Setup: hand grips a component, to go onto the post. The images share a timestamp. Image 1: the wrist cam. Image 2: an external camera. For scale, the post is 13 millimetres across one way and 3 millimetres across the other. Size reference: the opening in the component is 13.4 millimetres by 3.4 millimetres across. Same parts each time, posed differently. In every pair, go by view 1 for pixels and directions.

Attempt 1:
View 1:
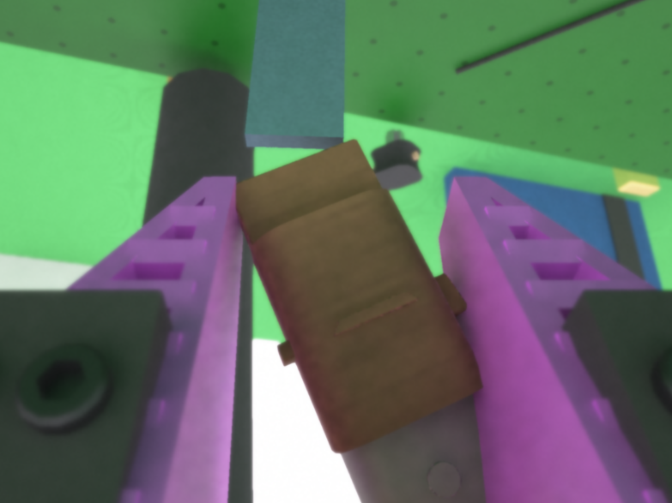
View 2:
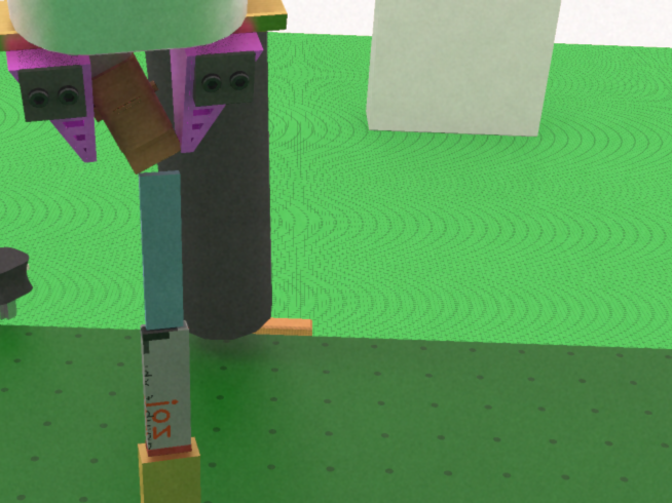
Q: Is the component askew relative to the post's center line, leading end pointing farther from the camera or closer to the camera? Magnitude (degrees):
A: 6.3° closer
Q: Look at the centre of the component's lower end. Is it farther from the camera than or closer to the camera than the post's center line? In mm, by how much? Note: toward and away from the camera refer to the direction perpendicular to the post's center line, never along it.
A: 0.1 mm closer
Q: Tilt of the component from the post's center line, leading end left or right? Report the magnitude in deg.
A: 26.0° left
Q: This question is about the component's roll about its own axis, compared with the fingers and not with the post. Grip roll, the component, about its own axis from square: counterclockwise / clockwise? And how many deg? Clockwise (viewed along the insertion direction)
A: 1.3° clockwise
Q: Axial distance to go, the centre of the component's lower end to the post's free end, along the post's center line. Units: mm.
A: 4.8 mm

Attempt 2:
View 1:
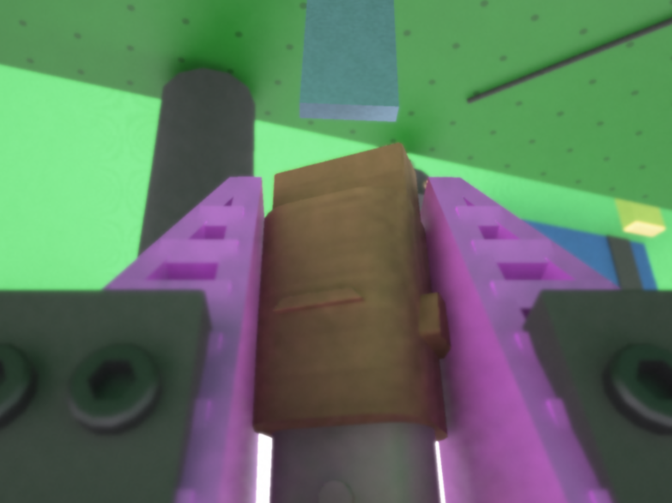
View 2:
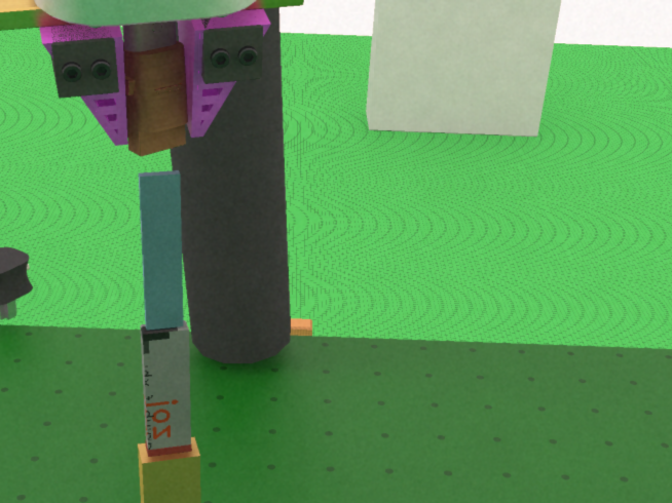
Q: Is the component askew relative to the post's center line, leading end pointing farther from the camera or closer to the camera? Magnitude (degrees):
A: 0.0°
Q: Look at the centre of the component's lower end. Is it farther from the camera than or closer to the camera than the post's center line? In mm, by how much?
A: 3.3 mm farther
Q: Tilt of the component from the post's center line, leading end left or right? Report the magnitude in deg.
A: 1.9° left
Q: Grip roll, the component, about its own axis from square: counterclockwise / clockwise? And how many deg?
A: 24.4° counterclockwise
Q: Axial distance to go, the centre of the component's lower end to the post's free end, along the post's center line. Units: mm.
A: 7.4 mm

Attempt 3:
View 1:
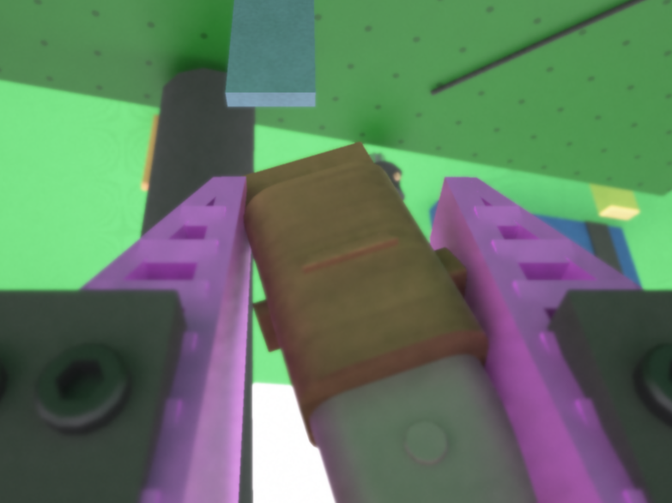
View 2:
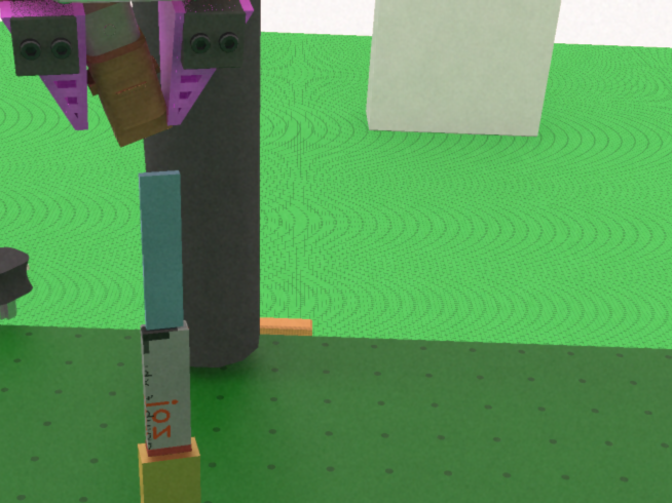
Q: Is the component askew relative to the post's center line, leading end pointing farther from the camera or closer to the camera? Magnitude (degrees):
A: 15.6° farther
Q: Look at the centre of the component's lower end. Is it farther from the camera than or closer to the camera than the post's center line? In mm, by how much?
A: 0.3 mm closer
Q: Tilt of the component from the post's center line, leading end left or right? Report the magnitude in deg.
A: 15.2° left
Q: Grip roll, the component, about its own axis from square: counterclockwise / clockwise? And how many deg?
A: 8.3° counterclockwise
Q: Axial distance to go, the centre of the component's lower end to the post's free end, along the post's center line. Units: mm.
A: 14.1 mm

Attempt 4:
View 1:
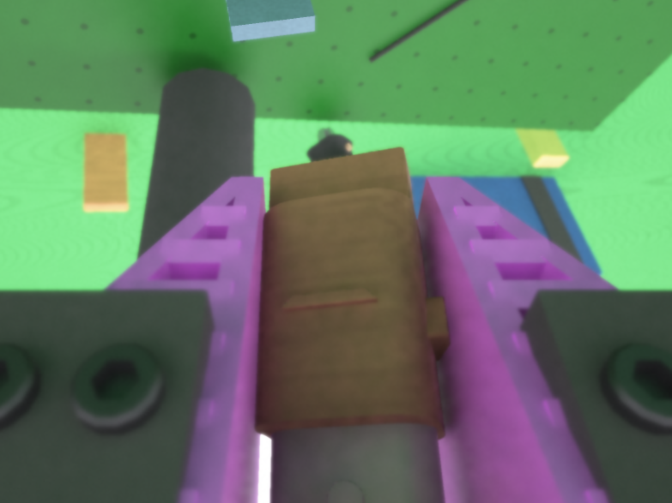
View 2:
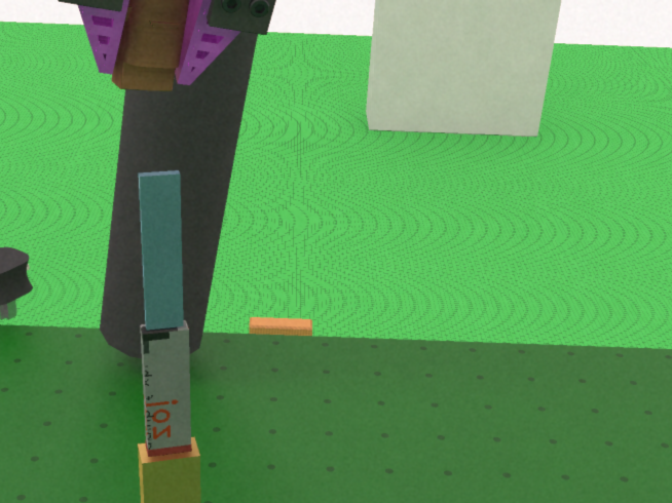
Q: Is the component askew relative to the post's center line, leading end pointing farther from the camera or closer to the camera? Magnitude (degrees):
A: 2.2° farther
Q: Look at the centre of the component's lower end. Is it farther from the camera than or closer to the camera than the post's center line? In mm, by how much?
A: 1.2 mm farther
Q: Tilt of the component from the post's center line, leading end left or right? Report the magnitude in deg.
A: 10.3° right
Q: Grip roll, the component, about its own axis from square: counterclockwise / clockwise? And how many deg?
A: 16.2° counterclockwise
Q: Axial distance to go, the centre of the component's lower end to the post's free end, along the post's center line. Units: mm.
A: 28.2 mm

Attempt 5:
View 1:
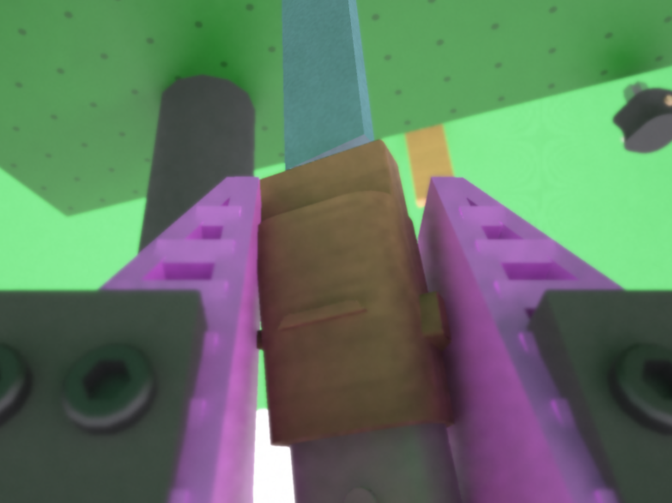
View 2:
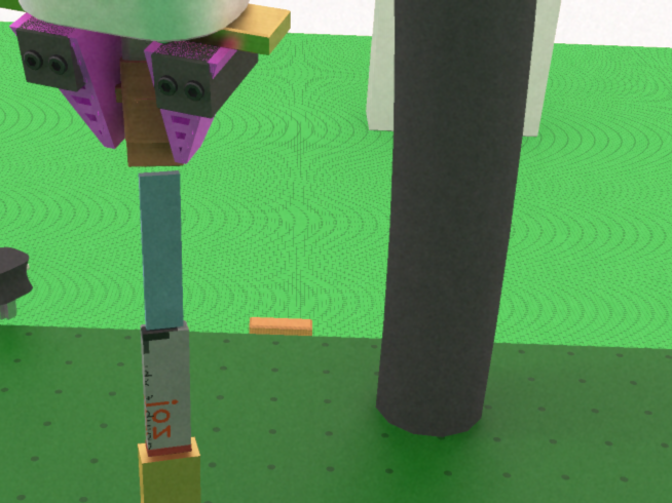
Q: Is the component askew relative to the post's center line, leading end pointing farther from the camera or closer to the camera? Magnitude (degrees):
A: 5.9° closer
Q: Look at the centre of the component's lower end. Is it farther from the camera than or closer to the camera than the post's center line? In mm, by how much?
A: 3.0 mm closer
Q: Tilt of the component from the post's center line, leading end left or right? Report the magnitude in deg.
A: 3.7° left
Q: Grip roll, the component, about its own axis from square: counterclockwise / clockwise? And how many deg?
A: 24.7° counterclockwise
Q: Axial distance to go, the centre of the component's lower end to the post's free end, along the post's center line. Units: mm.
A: 4.5 mm

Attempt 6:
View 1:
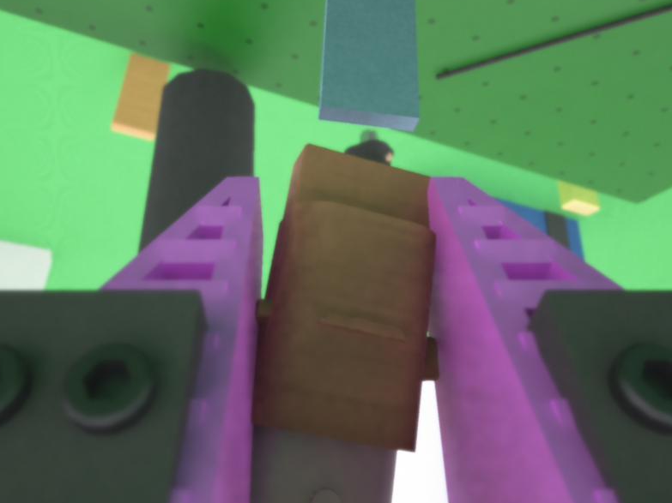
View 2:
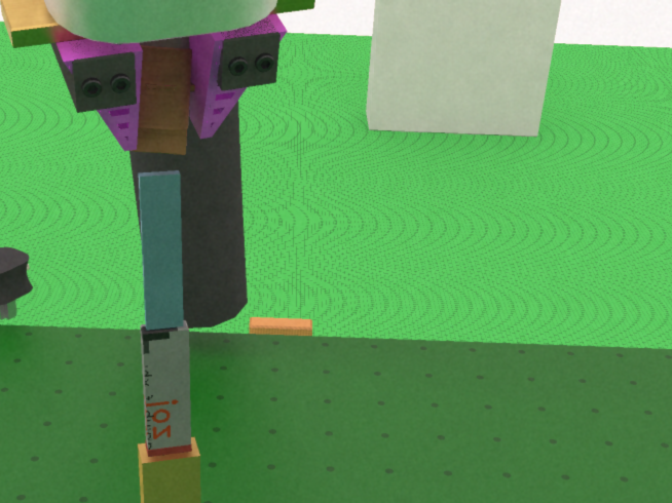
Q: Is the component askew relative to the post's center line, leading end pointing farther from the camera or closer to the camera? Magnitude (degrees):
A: 6.3° closer
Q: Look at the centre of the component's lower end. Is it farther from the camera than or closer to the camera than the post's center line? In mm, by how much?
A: 1.7 mm farther
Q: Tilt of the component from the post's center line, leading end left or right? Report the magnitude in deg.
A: 6.8° right
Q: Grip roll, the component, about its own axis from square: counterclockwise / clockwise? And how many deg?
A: 14.1° clockwise
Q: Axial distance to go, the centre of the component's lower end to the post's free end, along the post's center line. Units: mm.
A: 6.9 mm
